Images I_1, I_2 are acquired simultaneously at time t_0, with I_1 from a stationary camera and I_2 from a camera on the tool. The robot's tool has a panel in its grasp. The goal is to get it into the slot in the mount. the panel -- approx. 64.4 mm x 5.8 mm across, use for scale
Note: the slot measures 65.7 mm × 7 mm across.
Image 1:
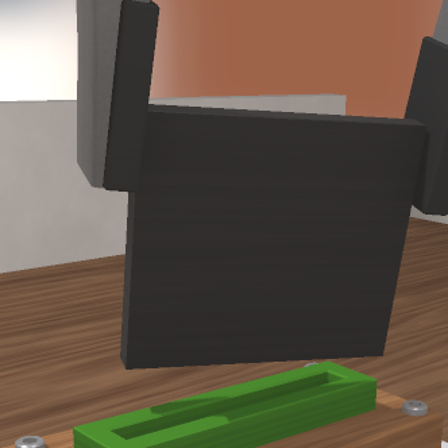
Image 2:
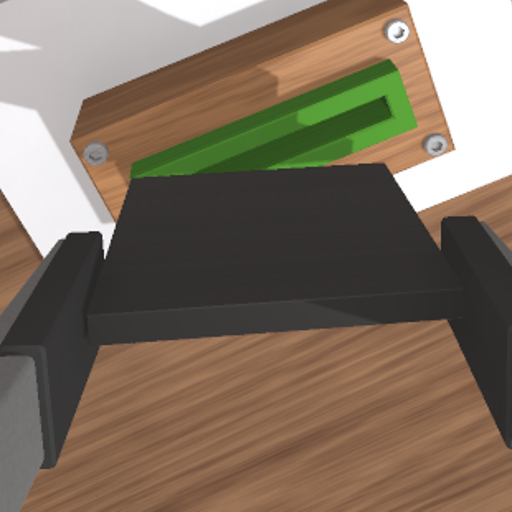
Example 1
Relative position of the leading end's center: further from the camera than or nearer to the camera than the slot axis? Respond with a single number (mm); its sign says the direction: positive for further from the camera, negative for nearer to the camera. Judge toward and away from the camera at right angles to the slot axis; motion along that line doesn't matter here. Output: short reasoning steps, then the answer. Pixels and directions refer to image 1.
Image 1: leading end at [257, 357], slot at [237, 400]
Image 2: leading end at [259, 180], slot at [276, 153]
Let g be the gap along the axis, d the offset away from image 1's camera, and s the offset to the right in image 1
s ≈ 4.6 mm
In image 1 it looks 10.3 mm out along the axis: 0.93 g + 0.36 d = 10.3
In image 2 it looks 5.5 mm out along the axis: 0.51 g + 0.74 d - 0.44 s = 5.5
Solving: g = 9.7 mm, d = 3.5 mm
So: 3.5
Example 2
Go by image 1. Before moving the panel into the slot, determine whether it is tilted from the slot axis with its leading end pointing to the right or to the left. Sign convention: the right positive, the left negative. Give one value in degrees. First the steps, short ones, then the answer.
Leading end at [257, 357]
50 mm back along its center line: [283, 148]
If it were straight, that would be at [261, 141]
The difference has a component of 21.4 px to the right
At about 4.61 px/mm, that's 21.4 / 4.61 = 4.6 mm
Its back end leans asin(4.6 / 50) = 5° that way, so its leading end points to the left
So: -5
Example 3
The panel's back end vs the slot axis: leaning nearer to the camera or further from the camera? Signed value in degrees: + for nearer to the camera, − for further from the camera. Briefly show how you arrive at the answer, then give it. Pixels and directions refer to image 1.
If it were straight, the panel would be seen about 72° from end-on
It's seen about 64° from end-on
Its back end leans 72 - 64 = 8° nearer to the camera, so its leading end points further from the camera
So: 8
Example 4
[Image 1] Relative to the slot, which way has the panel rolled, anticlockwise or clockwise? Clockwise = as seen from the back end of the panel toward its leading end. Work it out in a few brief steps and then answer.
Across its leading end, its midline runs from [122, 364] to [378, 351]
Matched to the slot, that would run from [142, 386] to [353, 333]
So it's rolled about 20° clockwise
So: Clockwise
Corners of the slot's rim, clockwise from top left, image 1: [109, 428], [327, 369], [346, 377], [127, 438]
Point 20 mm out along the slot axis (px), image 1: [238, 319]
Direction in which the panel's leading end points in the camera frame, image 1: [-0.14, 0.87, 0.47]
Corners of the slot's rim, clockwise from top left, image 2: [158, 188], [385, 96], [393, 118], [168, 209]
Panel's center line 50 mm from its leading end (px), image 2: [275, 293]
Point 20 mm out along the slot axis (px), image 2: [286, 195]
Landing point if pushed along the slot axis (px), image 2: [255, 160]
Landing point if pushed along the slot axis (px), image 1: [256, 395]
